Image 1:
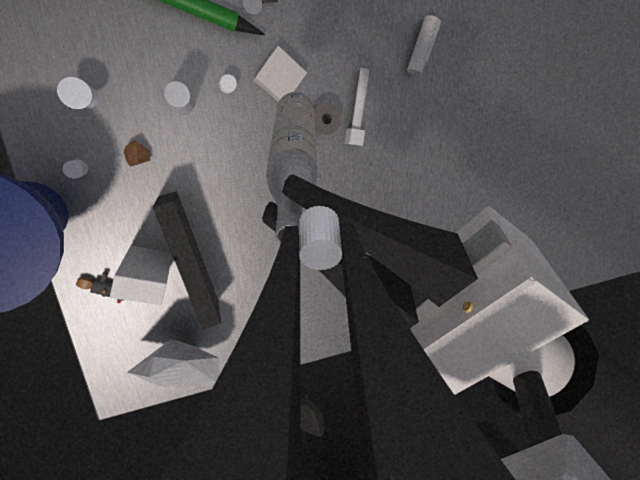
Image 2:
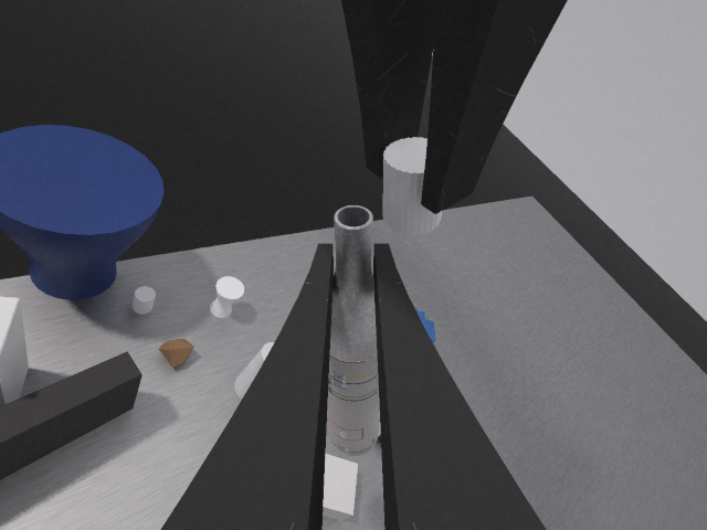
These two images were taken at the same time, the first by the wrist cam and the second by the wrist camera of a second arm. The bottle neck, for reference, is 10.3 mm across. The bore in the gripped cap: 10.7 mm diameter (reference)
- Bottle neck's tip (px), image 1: (288, 236)
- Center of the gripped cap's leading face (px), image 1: (319, 221)
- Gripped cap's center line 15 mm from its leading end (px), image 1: (320, 249)
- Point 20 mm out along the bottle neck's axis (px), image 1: (286, 272)
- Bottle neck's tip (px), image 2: (353, 216)
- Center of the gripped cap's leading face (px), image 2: (411, 215)
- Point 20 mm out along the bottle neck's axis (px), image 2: (353, 147)
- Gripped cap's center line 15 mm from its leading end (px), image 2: (415, 164)
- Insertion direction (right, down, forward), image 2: [0.00, 0.70, 0.71]
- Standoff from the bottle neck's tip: 3.4 mm
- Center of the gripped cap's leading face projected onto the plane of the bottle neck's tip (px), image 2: (410, 226)
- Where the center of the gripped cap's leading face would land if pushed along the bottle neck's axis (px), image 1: (318, 216)
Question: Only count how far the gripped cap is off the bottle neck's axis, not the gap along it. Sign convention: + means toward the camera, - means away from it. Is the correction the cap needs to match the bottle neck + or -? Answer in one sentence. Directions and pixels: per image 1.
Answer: The correction is -.
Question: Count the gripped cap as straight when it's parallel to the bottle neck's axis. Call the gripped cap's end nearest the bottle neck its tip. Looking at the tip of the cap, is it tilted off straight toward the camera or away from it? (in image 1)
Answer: Toward
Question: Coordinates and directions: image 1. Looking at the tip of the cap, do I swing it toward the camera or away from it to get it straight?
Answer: Away
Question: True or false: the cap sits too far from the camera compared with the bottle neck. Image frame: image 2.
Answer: False
